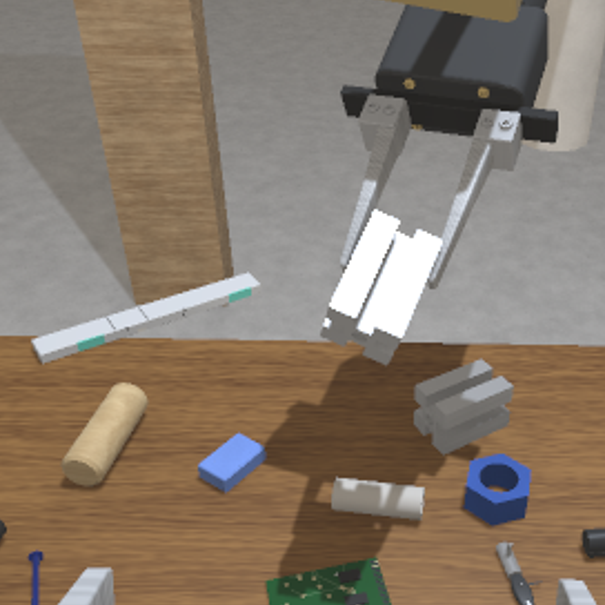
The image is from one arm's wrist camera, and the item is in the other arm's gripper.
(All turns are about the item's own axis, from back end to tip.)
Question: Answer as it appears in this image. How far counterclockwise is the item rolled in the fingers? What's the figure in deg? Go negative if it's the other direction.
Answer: -21
